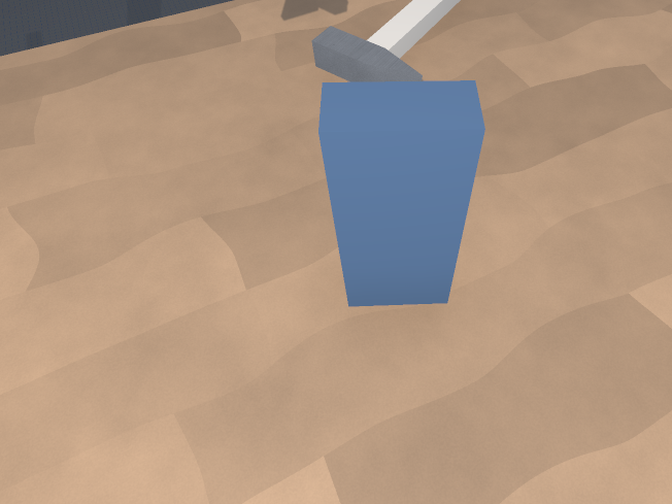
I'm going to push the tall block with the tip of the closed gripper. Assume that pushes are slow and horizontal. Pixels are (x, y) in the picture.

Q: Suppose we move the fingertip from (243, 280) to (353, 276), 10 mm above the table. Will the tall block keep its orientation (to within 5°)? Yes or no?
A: Yes

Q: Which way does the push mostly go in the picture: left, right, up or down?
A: right
